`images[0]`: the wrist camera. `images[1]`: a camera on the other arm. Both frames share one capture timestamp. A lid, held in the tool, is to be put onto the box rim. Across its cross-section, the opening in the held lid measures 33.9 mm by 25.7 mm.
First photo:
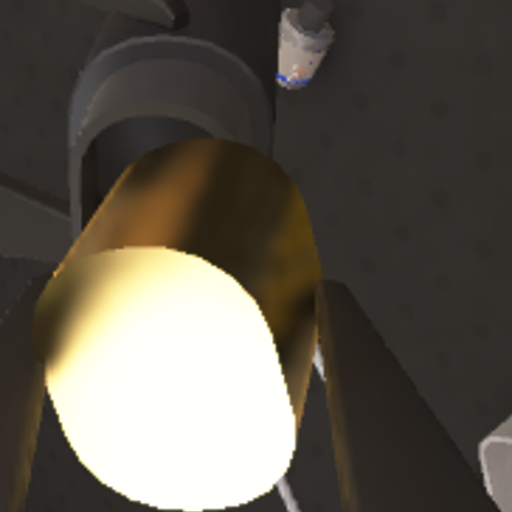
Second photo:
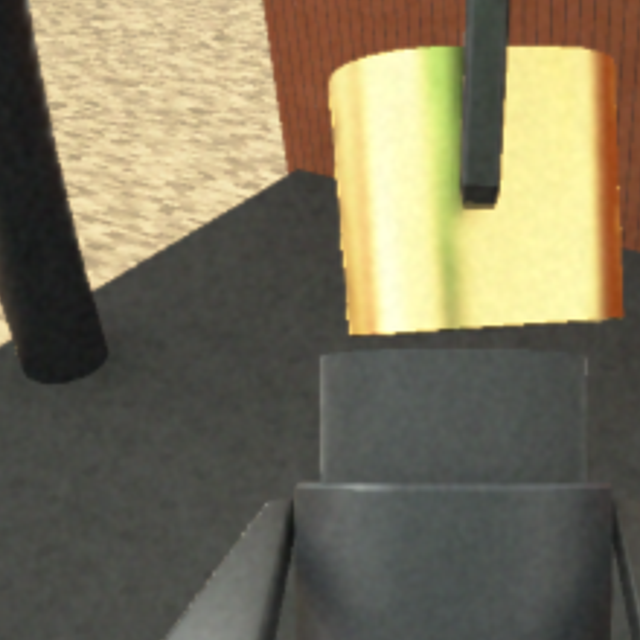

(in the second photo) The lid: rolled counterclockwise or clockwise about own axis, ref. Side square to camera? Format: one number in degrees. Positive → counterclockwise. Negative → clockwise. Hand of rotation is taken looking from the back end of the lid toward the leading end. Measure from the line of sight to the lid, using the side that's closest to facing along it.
19.6
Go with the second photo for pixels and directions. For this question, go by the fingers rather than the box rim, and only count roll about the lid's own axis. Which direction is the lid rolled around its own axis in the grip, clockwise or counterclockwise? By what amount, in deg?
counterclockwise, 17.0 deg
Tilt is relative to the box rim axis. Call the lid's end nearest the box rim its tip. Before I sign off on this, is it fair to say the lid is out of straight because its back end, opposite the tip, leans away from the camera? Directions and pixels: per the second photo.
No
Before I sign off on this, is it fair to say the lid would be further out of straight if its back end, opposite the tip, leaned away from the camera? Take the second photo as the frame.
No
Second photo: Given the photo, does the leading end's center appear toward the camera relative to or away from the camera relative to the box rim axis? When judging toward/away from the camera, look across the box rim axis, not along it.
away
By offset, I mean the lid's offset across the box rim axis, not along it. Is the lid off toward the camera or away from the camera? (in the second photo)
away from the camera
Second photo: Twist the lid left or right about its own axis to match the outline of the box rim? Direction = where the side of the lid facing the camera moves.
left
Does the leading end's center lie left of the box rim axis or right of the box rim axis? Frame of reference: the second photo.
right
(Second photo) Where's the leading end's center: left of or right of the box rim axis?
right
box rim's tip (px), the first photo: (157,210)
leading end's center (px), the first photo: (216,259)
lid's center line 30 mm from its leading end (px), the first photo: (166,378)
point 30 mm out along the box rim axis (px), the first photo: (128,333)
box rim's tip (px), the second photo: (453,360)
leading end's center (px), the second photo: (486,327)
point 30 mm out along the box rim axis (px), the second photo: (453,117)
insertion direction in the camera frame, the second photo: [0.00, 1.00, 0.06]
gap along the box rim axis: 5.2 mm
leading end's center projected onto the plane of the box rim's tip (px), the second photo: (486,366)
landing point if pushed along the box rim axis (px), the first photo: (219,240)
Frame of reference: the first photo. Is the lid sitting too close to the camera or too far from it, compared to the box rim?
Too far
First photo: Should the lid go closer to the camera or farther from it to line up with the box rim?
Closer
